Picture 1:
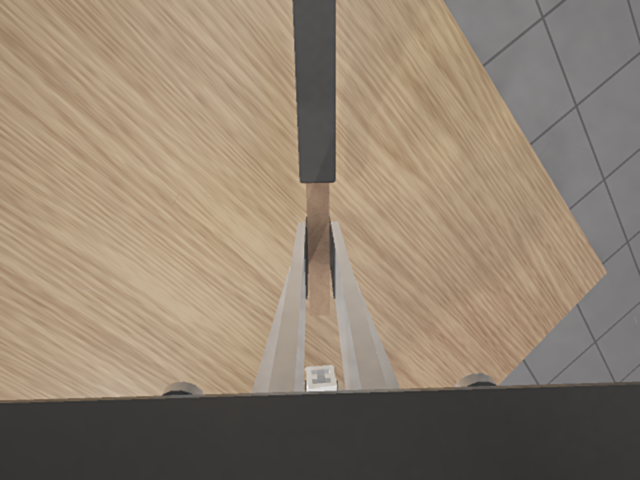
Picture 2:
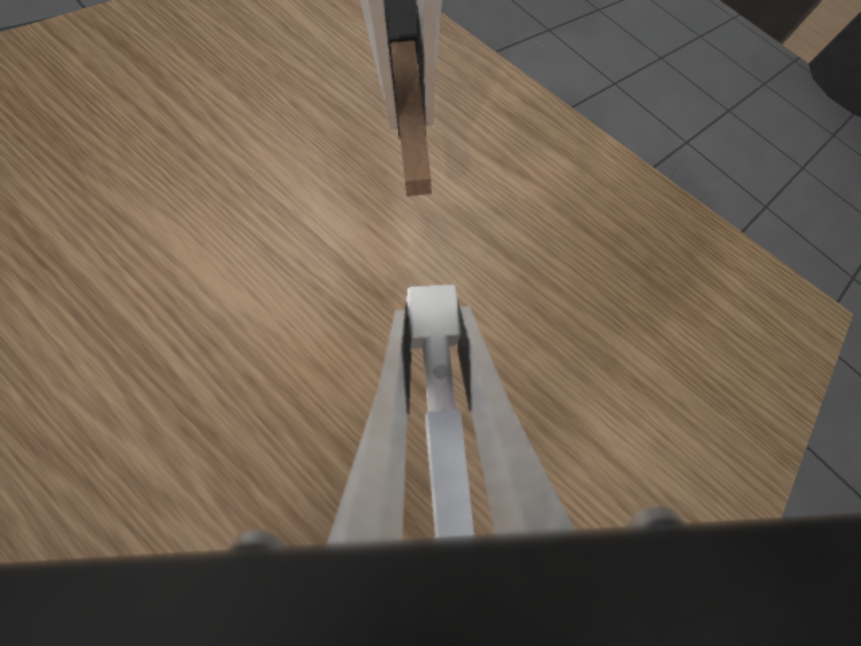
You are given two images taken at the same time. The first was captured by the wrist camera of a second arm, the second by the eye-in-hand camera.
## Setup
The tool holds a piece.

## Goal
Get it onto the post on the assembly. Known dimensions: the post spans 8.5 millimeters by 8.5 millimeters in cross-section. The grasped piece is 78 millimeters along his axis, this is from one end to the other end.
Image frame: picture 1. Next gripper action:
Roll the piece 4° counterclockwise, as seen from its rear end. Then guide it straight on.
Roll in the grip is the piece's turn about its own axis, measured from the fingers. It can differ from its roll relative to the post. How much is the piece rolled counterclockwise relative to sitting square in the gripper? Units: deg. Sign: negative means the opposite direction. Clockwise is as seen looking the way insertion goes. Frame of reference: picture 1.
-4
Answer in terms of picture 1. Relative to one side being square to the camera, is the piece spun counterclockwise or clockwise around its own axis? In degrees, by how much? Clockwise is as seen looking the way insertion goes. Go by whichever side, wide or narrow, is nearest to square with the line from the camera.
6° clockwise
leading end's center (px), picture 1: [320, 376]
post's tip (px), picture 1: [319, 309]
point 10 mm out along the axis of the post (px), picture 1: [320, 328]
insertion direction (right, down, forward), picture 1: [-0.02, -0.93, -0.37]
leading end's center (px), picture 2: [430, 293]
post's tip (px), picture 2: [418, 187]
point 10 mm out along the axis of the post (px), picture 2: [421, 215]
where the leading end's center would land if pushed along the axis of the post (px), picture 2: [418, 187]
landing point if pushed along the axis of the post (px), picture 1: [319, 310]
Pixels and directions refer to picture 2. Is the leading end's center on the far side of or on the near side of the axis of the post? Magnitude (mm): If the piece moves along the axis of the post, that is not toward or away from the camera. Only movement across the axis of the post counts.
0.4 mm to the near side
